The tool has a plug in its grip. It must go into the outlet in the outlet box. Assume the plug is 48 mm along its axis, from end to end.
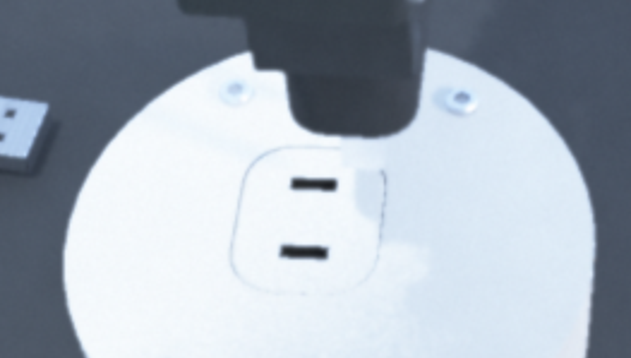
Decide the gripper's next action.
Shift the plug 10.5 mm left and 7.9 mm to the near side. Then guide it straight in.
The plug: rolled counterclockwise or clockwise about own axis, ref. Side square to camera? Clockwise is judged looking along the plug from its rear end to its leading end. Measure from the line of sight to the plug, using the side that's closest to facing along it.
clockwise
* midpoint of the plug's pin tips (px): (369, 133)
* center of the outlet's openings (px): (309, 217)
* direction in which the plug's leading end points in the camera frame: [0.01, 0.63, 0.77]
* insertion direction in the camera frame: [0.01, 0.63, 0.77]
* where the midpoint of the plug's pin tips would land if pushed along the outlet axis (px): (372, 169)
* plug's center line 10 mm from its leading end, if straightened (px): (365, 90)
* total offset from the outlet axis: 13.1 mm
